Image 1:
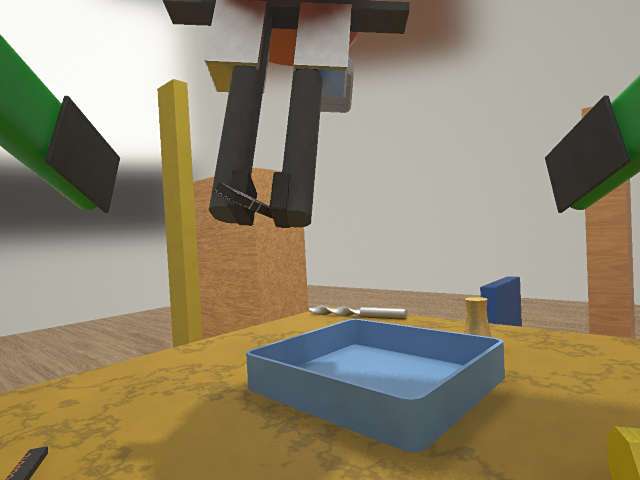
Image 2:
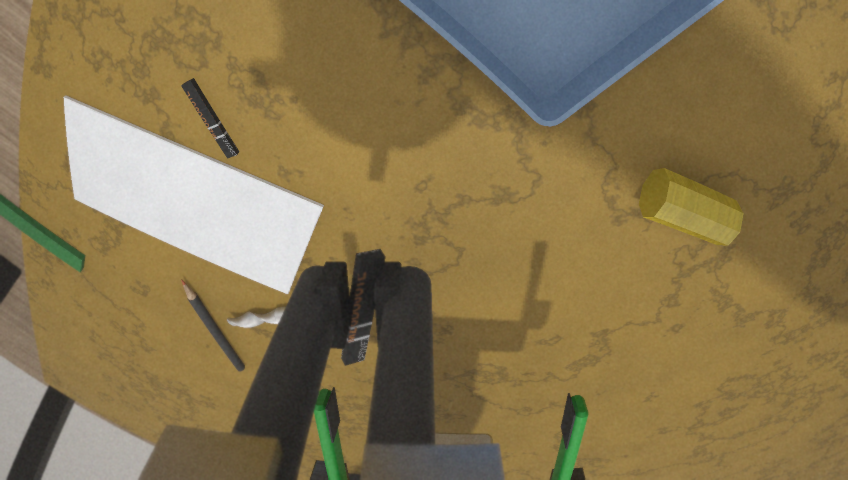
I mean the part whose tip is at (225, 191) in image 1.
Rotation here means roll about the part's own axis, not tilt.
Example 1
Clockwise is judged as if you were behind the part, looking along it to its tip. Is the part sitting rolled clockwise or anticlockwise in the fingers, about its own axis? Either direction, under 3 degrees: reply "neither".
Anticlockwise
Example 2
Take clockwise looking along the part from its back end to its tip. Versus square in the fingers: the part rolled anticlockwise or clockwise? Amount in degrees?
Anticlockwise, 29 degrees
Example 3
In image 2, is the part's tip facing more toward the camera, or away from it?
Away
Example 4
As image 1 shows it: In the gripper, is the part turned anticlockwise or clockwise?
Clockwise
